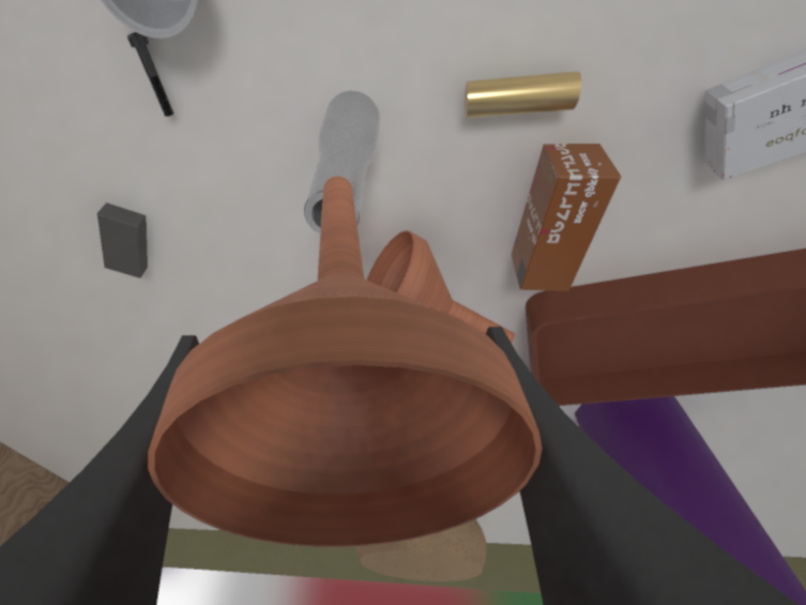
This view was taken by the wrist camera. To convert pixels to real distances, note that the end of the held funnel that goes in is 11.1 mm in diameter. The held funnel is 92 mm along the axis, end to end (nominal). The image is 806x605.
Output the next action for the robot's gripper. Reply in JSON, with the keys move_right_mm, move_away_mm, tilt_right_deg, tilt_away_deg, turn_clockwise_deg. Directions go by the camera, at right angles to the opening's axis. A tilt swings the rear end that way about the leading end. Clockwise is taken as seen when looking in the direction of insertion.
{"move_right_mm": -0.3, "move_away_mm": 15.9, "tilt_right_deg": -7, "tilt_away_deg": 5, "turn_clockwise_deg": 0}

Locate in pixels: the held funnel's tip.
(337, 189)

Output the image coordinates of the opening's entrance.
(331, 215)

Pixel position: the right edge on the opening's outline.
(350, 220)

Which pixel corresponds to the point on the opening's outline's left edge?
(311, 210)

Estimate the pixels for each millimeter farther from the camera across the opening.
2.4

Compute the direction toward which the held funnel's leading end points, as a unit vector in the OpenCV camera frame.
[-0.04, -0.69, 0.72]

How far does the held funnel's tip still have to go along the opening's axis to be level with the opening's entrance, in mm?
9.0 mm

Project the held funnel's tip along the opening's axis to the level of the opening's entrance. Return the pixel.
(341, 174)

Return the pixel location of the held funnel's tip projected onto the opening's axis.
(328, 230)
